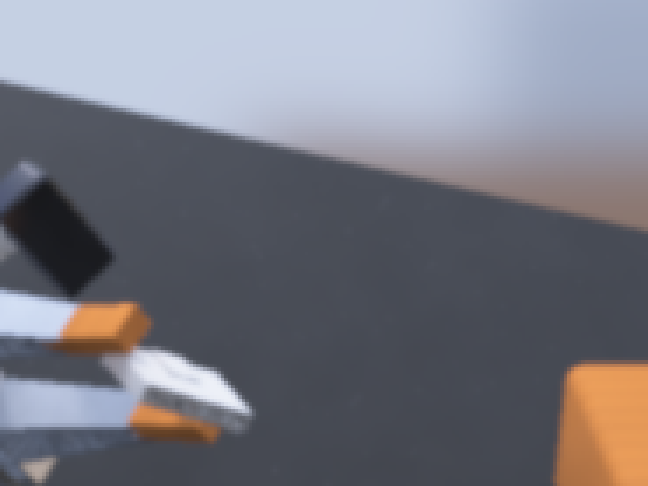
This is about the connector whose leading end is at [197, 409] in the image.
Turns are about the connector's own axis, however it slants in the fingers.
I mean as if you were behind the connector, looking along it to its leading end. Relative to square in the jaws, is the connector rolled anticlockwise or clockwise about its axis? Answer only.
clockwise

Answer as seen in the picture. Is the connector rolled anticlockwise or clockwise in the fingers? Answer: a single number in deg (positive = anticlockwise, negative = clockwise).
26

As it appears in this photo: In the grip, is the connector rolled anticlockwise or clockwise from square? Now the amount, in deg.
26 degrees anticlockwise
